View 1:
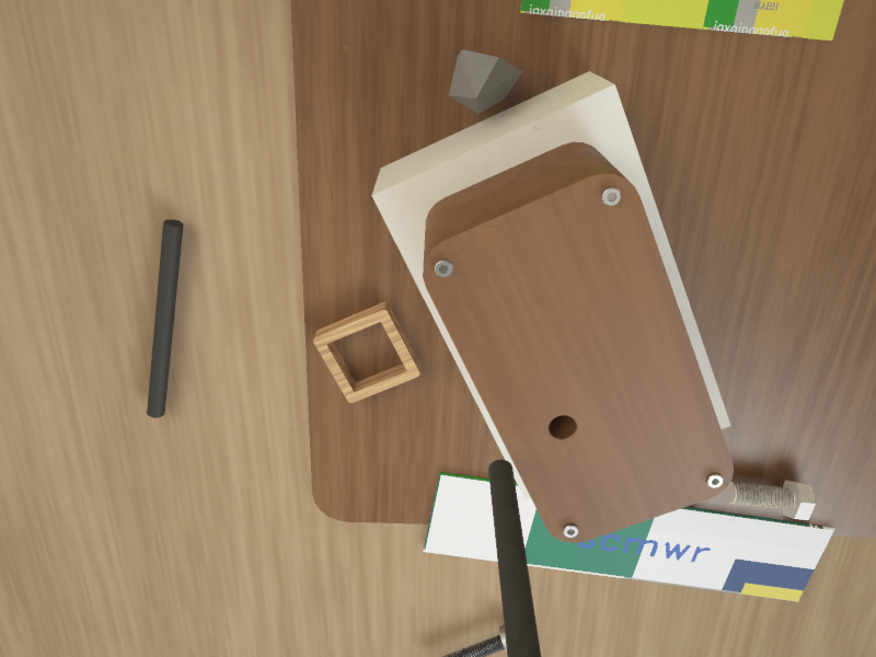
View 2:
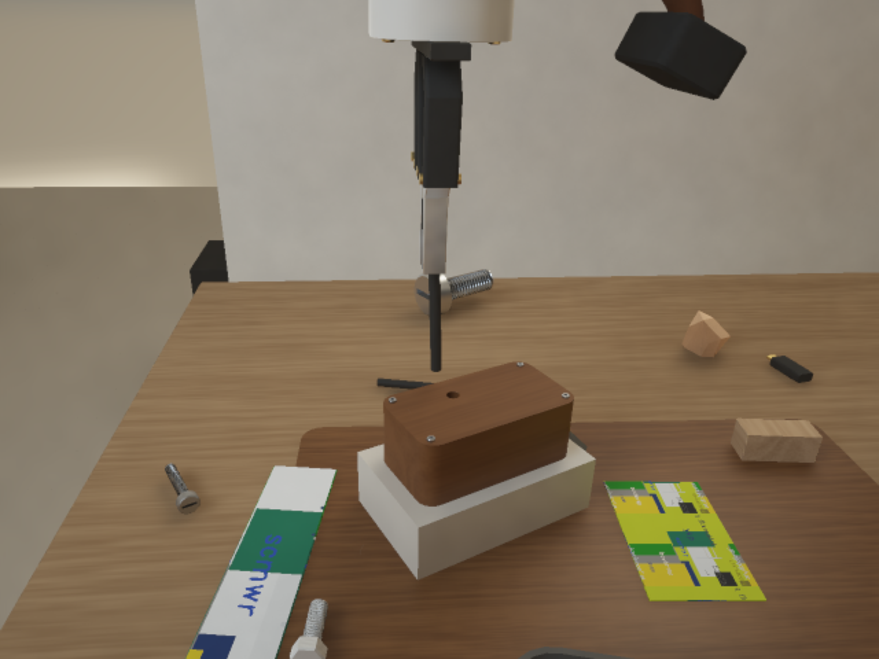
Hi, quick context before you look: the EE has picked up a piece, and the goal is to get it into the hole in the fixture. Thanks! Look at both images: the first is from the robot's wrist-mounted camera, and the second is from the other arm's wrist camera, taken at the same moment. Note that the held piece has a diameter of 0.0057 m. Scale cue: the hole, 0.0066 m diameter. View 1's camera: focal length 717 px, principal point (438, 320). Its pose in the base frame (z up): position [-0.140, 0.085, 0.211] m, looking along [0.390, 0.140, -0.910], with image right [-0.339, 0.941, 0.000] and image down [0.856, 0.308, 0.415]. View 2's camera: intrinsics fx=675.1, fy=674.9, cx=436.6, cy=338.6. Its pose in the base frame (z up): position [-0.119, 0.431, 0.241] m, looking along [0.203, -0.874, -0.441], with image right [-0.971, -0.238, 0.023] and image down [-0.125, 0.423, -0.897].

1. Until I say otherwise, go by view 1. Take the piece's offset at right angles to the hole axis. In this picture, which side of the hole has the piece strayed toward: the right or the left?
It has strayed toward the left.
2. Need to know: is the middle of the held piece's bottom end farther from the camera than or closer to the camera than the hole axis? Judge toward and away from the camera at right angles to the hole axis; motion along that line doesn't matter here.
Farther
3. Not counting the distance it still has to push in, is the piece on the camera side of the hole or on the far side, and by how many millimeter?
On the far side, 3.6 mm.
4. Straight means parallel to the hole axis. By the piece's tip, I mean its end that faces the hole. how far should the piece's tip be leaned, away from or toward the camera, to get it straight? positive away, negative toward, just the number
+2°
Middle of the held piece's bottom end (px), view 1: (500, 468)
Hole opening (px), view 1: (562, 427)
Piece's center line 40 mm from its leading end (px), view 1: (517, 605)
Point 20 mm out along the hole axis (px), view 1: (577, 479)
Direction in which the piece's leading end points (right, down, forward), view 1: [0.00, -0.45, 0.89]
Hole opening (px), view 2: (453, 394)
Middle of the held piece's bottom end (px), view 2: (436, 369)
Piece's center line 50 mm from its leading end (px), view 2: (434, 279)
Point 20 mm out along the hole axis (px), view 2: (454, 359)
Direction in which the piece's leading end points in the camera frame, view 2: [0.02, 0.89, 0.45]
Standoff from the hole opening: 6.4 mm
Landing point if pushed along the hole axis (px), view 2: (435, 380)
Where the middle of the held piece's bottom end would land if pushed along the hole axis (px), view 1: (498, 452)
